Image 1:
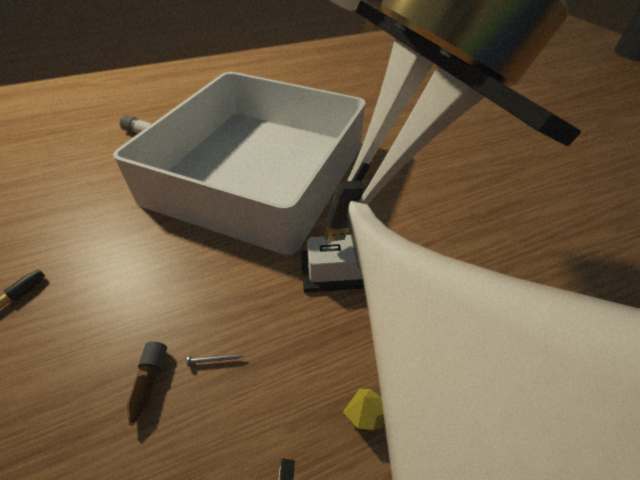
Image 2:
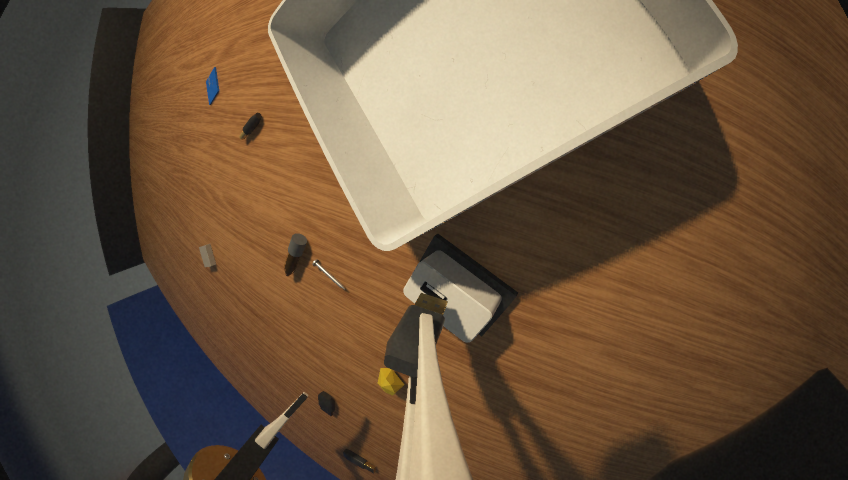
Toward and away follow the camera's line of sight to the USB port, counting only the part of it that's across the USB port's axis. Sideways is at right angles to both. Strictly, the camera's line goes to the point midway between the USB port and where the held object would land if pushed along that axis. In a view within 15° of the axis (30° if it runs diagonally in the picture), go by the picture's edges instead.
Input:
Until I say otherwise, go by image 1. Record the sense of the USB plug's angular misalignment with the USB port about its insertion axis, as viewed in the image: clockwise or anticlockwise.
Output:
anticlockwise
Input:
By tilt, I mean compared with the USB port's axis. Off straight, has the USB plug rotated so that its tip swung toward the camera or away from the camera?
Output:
Toward the camera
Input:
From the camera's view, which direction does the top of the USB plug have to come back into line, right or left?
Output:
Left
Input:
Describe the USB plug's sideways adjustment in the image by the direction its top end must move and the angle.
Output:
Left, 11.5°
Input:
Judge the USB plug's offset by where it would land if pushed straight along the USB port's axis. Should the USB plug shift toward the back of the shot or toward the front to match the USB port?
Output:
Toward the front
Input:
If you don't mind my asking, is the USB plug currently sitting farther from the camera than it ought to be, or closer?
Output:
farther
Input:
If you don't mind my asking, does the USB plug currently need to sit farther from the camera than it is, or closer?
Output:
closer
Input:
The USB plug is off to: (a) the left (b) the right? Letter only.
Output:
b
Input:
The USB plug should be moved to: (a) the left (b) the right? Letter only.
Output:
a
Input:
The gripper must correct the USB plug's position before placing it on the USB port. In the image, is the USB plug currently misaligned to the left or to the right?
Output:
To the right
